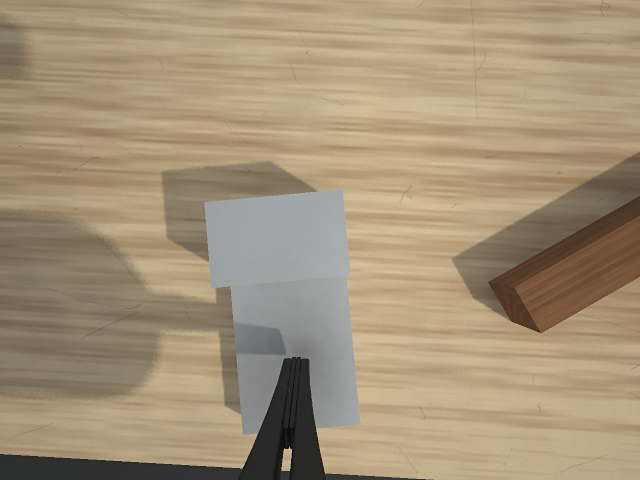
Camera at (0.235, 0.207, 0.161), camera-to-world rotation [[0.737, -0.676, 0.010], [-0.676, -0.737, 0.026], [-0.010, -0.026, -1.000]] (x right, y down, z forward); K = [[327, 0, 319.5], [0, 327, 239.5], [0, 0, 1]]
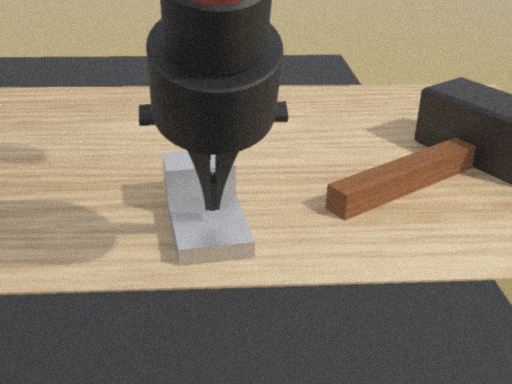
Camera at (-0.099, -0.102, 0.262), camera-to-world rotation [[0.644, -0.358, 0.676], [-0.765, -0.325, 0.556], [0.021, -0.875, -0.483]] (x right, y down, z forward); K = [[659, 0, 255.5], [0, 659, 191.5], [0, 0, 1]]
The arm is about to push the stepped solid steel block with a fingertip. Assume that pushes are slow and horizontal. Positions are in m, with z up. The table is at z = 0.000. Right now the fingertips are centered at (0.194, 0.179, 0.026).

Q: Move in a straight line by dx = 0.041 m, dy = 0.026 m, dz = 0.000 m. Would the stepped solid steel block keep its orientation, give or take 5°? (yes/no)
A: no

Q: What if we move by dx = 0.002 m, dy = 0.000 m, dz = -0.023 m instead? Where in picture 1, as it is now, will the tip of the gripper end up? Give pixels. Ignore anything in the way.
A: (303, 346)

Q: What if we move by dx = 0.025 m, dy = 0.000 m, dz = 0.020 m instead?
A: (345, 337)

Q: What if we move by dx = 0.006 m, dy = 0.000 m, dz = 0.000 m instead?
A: (308, 356)

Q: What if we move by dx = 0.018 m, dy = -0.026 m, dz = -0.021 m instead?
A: (366, 365)

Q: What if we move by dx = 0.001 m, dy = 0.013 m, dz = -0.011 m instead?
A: (280, 333)
